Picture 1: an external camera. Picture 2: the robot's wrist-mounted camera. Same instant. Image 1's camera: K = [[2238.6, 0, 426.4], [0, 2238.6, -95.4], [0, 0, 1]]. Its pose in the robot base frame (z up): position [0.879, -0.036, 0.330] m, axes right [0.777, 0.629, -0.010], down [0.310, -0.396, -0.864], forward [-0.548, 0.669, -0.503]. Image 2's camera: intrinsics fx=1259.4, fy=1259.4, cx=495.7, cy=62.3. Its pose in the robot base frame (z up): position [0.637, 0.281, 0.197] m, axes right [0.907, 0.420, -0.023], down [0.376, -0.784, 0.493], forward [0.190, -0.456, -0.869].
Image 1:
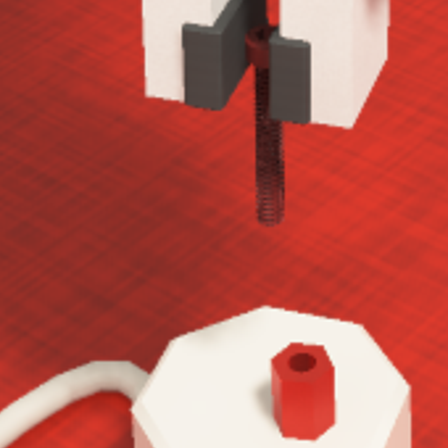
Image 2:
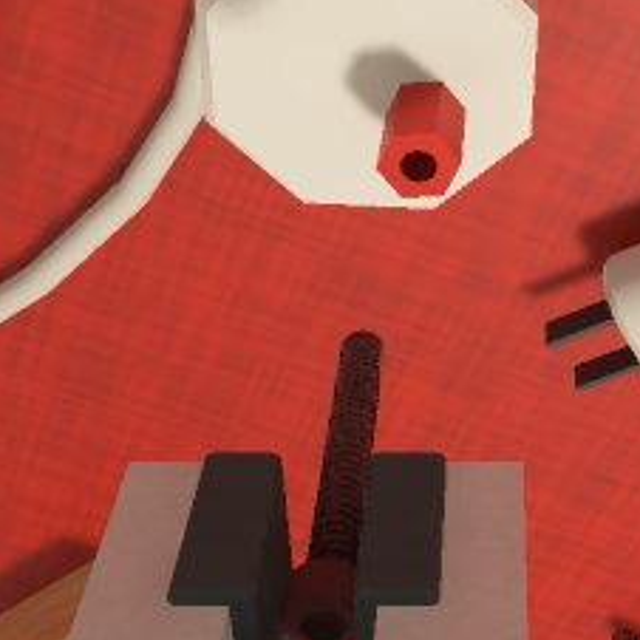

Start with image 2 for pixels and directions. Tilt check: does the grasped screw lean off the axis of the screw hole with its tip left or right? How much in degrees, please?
left, 0.9°
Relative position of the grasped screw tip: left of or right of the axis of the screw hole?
left
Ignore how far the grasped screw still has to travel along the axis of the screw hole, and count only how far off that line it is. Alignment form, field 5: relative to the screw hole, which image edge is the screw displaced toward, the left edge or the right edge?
Left edge
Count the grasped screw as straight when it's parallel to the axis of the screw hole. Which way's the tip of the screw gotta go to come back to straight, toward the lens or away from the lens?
Toward
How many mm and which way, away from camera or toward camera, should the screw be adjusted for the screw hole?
2 mm toward the camera.
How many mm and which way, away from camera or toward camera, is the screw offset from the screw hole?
2 mm away from the camera.
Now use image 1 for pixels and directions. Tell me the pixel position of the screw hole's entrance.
(301, 362)
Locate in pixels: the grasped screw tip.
(270, 218)
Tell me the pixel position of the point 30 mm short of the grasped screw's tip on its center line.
(268, 72)
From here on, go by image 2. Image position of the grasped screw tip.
(363, 346)
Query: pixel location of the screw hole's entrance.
(418, 166)
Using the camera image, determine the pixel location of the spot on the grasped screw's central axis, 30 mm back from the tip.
(332, 559)
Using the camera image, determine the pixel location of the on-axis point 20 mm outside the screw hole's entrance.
(406, 259)
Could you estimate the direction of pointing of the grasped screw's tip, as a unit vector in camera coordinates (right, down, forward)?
[0.00, -0.46, 0.89]
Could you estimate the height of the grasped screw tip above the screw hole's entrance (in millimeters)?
33 mm
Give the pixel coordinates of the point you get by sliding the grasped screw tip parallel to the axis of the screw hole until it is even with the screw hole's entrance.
(391, 177)
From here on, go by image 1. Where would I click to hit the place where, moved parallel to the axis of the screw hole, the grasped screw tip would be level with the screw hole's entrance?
(278, 365)
